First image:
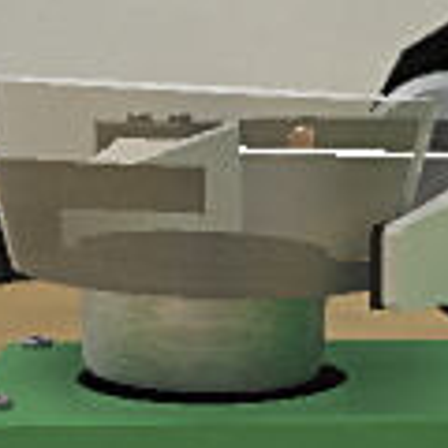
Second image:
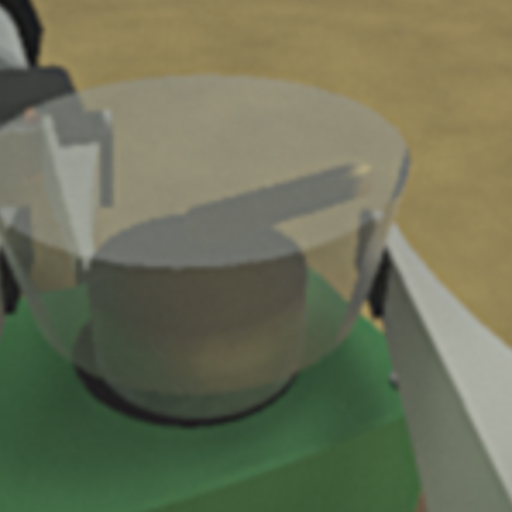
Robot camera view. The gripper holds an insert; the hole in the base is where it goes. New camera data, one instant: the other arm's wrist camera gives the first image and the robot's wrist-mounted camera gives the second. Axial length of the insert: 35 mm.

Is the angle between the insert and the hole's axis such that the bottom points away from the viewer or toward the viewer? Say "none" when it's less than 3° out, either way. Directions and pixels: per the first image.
none
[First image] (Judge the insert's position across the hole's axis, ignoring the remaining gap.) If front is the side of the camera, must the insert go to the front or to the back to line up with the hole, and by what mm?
To the front, 2 mm.
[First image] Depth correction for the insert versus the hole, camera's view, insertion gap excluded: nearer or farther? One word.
nearer
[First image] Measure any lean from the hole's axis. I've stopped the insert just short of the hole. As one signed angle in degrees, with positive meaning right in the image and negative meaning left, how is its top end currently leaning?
2°
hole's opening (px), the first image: (213, 375)
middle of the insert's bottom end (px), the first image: (203, 367)
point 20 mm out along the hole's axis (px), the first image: (209, 218)
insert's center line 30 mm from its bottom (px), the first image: (205, 128)
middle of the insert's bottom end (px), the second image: (199, 351)
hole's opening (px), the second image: (186, 350)
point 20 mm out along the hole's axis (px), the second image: (187, 241)
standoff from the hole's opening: 1 mm
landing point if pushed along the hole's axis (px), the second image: (199, 355)
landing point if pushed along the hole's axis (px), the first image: (203, 372)
